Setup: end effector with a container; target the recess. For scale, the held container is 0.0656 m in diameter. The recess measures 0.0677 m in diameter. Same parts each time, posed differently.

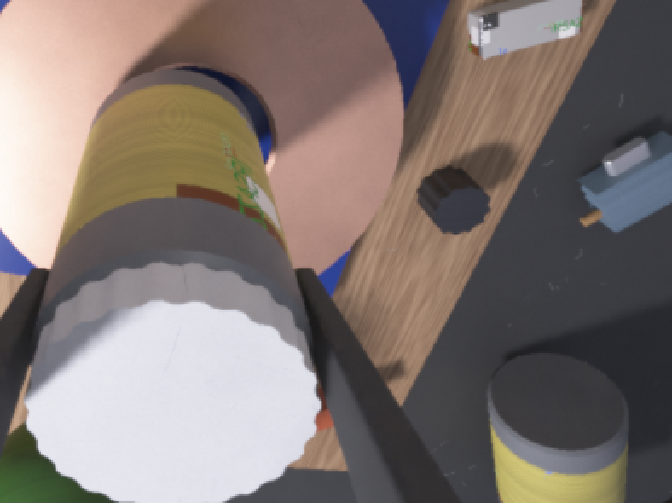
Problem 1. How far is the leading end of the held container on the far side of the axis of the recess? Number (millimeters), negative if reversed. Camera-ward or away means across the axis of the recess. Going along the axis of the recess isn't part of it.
-4.0
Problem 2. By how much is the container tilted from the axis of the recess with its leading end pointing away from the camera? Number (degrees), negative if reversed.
0

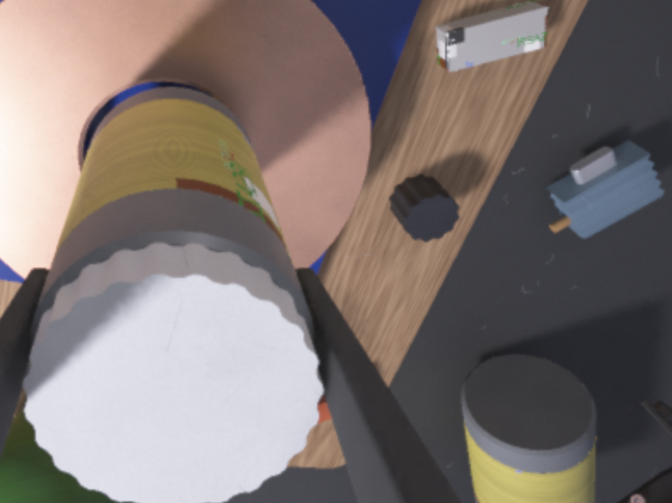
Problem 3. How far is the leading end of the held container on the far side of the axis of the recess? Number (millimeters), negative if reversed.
-3.6
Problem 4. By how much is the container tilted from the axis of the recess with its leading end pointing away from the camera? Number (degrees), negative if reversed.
6

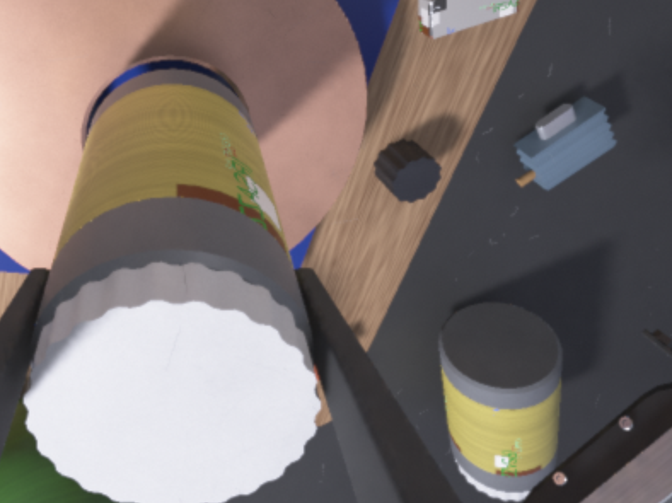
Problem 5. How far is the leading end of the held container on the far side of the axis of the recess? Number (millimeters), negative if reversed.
-3.8
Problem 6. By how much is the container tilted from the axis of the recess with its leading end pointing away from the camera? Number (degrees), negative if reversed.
4

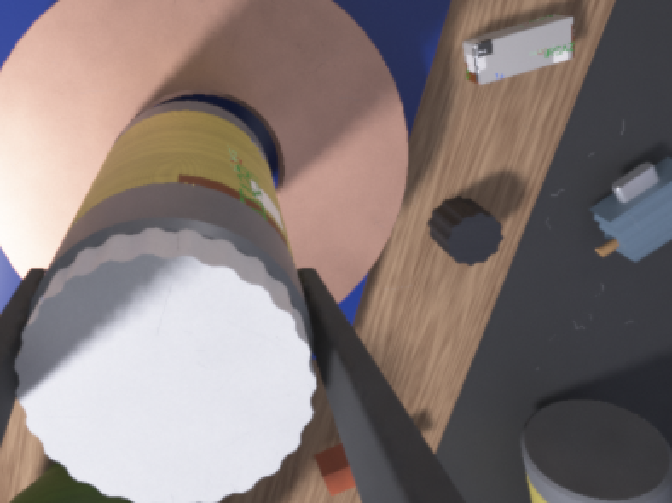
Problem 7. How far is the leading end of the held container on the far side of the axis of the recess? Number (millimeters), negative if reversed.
-1.1
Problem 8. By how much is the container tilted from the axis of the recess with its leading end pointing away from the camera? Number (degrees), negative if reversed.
1

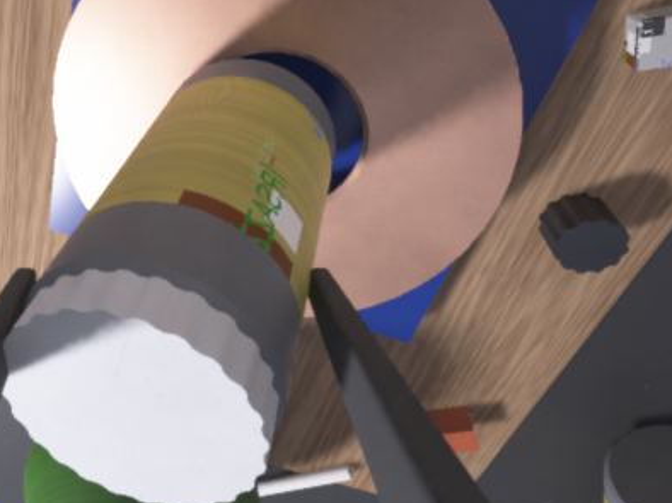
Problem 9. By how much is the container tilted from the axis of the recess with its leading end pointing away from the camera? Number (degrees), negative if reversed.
-3

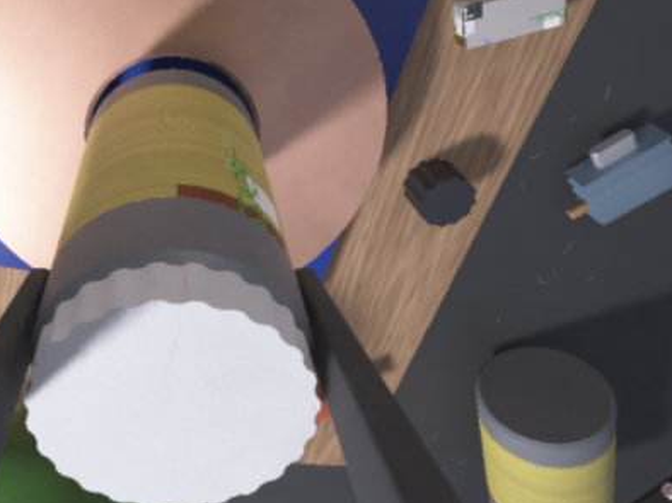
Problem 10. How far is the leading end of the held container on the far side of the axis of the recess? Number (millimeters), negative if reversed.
0.0
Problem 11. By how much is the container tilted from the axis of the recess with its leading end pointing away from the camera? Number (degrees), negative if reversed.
0

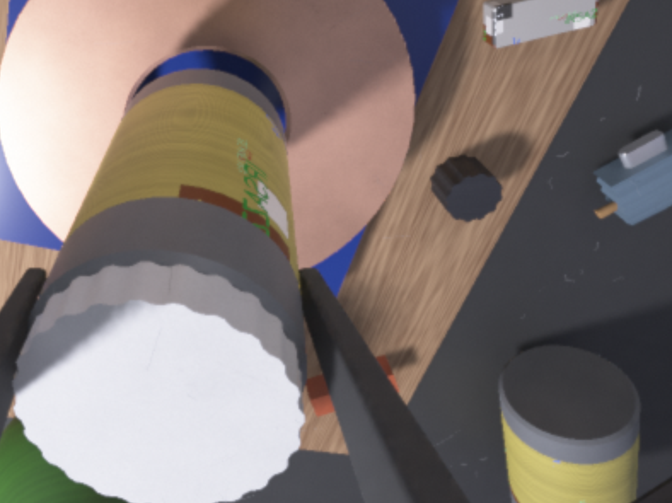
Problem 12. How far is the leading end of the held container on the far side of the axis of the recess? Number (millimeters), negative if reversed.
-2.3
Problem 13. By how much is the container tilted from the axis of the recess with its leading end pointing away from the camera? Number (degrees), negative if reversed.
0
